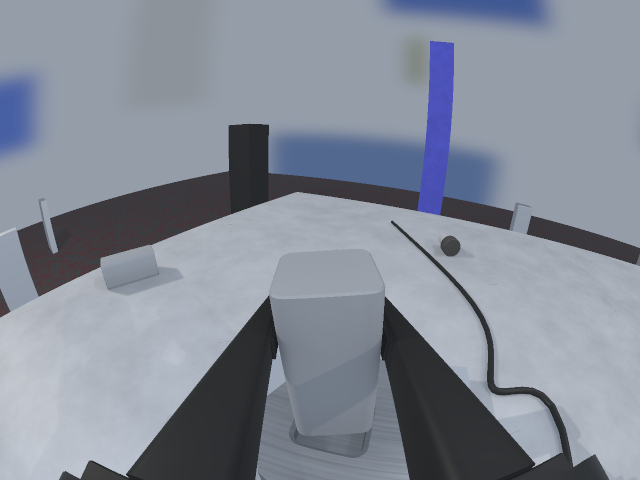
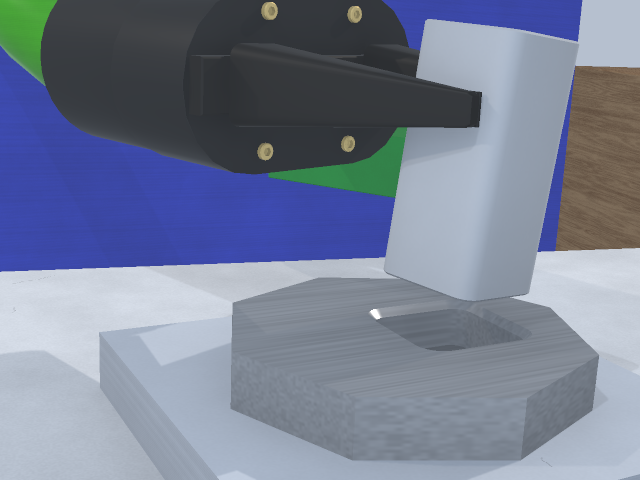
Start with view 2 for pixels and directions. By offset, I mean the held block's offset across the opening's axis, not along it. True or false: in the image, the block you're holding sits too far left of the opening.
False

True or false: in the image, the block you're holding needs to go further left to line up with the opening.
True

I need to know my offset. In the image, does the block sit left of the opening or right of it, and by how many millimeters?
Right of it, 1 mm

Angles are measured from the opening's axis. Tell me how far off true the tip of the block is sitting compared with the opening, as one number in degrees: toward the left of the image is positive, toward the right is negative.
6°

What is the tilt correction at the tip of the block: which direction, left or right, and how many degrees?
Right, 6°

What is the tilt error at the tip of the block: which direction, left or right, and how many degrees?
Left, 6°

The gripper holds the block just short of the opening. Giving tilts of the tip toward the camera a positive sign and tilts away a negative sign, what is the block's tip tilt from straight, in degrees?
+3°

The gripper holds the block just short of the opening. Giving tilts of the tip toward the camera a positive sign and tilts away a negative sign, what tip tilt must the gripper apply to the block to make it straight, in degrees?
-3°

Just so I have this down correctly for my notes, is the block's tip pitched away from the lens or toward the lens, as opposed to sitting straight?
Toward
